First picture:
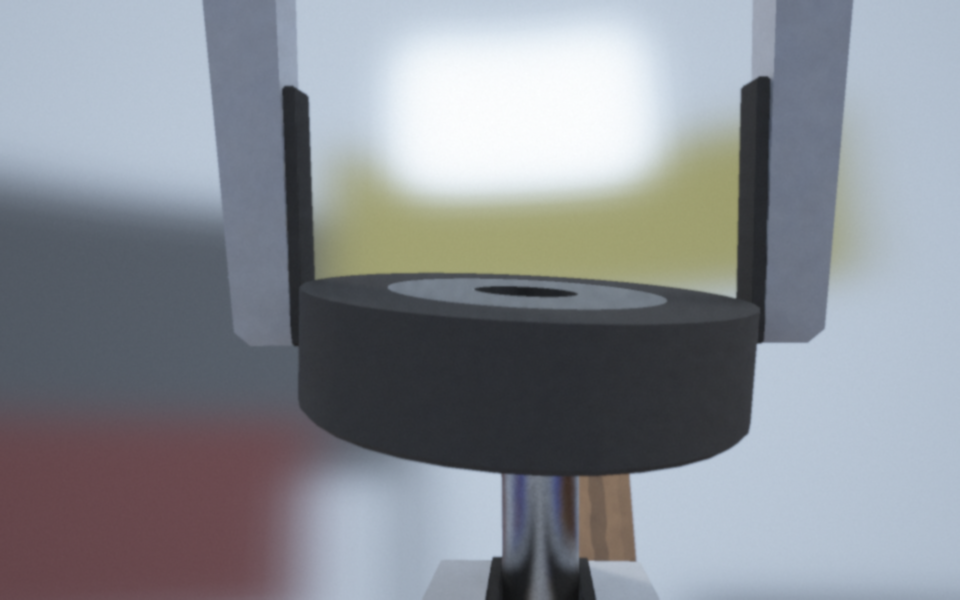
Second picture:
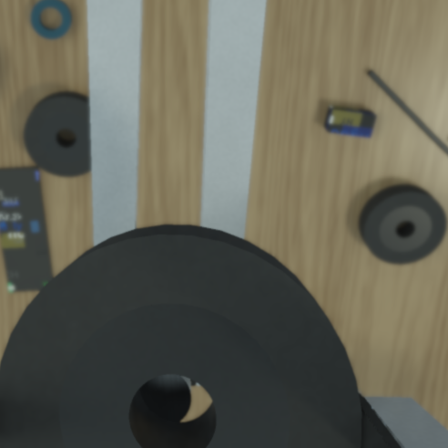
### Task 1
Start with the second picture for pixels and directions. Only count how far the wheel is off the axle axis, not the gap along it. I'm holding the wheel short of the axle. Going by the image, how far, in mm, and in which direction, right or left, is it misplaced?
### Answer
2 mm, right
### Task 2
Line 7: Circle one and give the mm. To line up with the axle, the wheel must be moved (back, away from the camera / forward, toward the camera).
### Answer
Back, away from the camera, 4 mm
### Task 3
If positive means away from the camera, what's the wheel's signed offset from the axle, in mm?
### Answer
-4 mm
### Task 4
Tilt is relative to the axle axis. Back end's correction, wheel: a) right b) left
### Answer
a
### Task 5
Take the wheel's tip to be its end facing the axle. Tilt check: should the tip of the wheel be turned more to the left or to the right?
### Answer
left
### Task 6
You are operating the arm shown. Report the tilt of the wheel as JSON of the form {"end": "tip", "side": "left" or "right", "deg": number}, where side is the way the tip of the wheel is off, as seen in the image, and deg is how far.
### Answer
{"end": "tip", "side": "right", "deg": 3}
